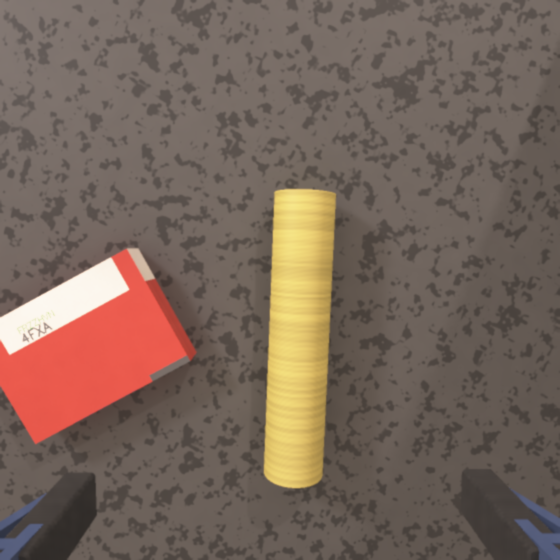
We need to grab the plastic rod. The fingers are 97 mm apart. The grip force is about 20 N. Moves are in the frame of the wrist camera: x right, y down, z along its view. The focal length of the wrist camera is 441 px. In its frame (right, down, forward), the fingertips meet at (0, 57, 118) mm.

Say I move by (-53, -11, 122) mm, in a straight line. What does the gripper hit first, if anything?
The plastic rod
